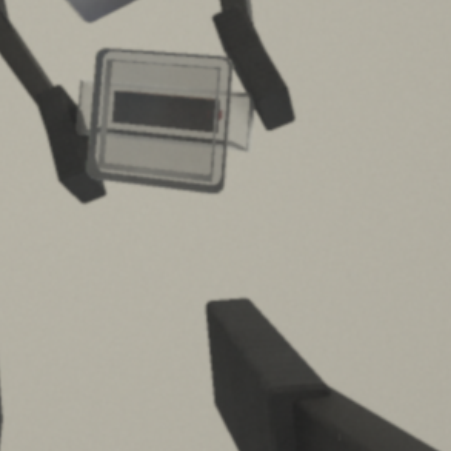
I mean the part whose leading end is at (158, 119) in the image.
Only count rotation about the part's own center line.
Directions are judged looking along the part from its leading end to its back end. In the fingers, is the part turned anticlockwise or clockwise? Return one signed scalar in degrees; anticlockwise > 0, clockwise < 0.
-28

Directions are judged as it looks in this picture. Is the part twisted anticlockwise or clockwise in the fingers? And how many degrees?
28 degrees clockwise
